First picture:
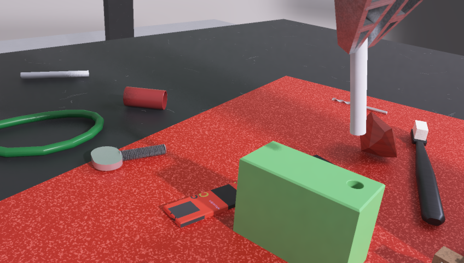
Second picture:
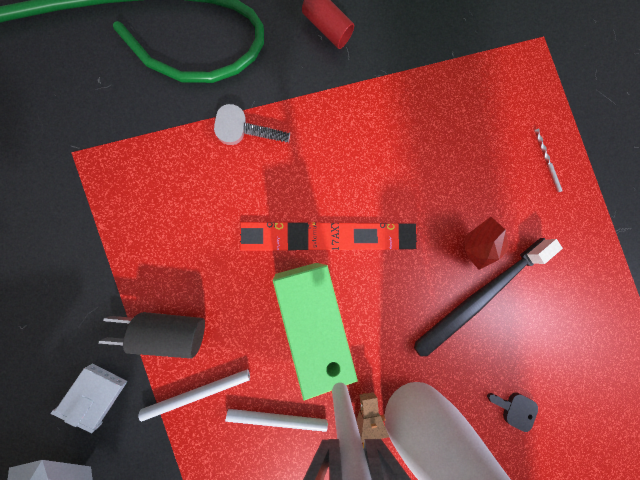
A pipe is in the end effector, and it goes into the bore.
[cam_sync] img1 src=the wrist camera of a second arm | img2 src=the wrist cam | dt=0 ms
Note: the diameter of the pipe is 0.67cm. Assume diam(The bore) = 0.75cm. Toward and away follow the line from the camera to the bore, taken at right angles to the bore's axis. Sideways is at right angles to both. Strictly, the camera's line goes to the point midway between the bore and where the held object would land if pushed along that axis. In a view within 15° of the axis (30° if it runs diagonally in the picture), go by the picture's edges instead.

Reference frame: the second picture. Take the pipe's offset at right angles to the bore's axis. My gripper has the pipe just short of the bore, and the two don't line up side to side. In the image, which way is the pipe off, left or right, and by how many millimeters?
Left, 1.1 mm

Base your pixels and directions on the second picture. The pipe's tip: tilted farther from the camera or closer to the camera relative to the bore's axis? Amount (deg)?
Farther, 10°

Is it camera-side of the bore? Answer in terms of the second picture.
Yes.

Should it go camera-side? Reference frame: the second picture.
No.
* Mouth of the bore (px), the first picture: (355, 184)
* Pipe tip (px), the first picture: (357, 132)
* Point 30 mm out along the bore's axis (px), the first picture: (368, 125)
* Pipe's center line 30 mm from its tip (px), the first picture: (358, 65)
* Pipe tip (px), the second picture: (340, 391)
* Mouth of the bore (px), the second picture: (333, 369)
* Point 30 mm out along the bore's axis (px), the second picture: (348, 403)
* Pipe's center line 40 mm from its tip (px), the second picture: (352, 456)
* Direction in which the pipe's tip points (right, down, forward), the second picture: [0.00, 0.18, 0.98]
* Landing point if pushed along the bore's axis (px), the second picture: (328, 364)
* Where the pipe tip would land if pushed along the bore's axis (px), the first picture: (346, 182)
